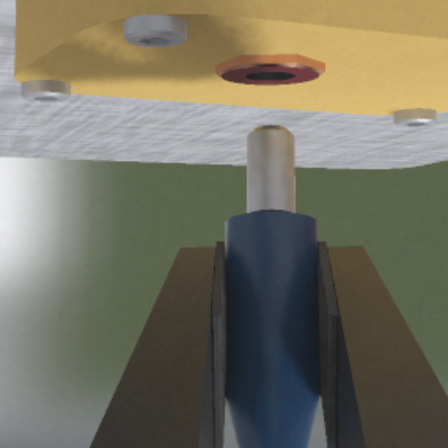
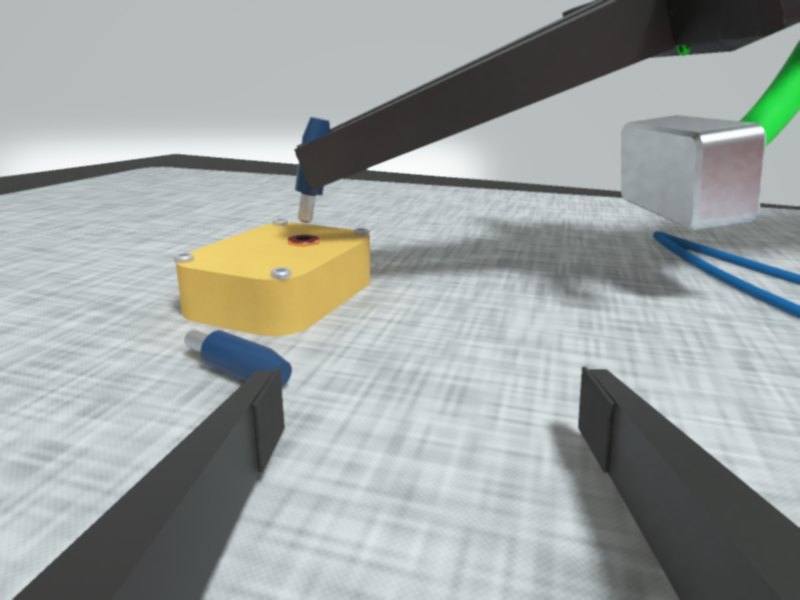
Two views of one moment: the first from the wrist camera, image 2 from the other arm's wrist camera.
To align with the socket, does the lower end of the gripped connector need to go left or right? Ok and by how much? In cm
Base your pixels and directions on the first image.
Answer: 0.0 cm
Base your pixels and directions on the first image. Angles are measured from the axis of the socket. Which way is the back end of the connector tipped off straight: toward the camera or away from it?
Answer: The back end is tipped toward the camera.
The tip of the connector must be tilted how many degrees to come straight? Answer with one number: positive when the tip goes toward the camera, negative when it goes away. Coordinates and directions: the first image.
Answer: +11°
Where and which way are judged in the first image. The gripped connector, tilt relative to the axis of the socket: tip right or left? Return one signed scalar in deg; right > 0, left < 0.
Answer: 0
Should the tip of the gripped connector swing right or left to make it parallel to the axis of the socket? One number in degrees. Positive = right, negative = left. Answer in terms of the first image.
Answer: 0
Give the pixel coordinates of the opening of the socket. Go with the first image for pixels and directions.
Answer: [270, 76]
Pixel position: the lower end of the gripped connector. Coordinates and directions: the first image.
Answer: [270, 130]
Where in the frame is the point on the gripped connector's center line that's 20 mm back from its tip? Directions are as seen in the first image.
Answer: [271, 302]
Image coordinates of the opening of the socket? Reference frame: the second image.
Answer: [303, 238]
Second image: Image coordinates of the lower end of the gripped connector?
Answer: [304, 221]
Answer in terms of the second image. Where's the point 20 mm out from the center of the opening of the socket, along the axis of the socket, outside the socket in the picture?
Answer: [301, 184]
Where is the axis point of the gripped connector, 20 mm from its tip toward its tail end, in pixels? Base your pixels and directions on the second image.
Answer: [312, 166]
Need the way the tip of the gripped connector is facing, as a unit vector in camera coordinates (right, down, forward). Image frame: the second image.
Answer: [-0.20, 0.92, 0.33]
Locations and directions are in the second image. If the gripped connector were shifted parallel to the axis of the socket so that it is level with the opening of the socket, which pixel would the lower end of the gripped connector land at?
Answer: [305, 238]
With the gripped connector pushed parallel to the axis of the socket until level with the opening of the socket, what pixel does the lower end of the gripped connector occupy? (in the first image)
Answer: [269, 75]
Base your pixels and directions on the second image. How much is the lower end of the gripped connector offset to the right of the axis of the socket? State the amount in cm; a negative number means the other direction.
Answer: 0.1
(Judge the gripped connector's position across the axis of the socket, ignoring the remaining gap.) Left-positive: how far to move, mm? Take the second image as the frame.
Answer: 1 mm
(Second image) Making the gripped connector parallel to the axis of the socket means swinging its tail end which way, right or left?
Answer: Left
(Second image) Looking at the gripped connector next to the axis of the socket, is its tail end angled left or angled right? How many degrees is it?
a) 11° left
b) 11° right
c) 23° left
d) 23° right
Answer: b
